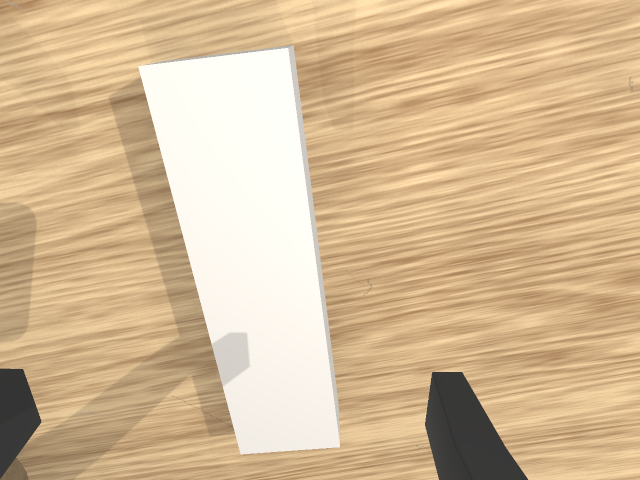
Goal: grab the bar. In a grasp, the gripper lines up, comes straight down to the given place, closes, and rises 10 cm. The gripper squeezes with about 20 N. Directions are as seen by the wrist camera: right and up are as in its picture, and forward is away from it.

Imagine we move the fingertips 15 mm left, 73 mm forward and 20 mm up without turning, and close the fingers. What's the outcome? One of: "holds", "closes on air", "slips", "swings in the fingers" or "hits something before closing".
holds

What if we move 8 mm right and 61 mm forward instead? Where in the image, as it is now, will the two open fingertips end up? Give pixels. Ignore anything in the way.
[176, 331] and [406, 332]

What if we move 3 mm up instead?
[32, 381] and [428, 384]
